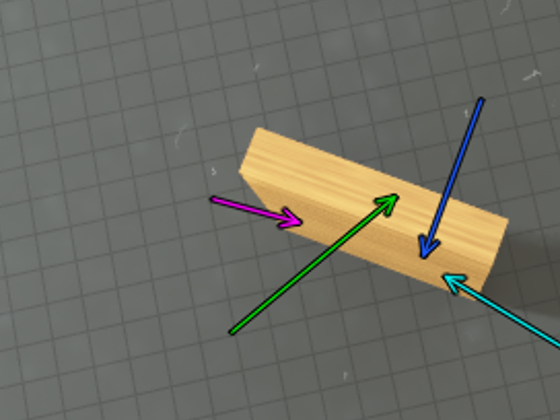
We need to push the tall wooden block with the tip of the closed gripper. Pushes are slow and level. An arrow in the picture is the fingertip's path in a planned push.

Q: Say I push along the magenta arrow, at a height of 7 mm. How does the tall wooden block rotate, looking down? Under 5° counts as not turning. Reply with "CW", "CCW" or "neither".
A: neither
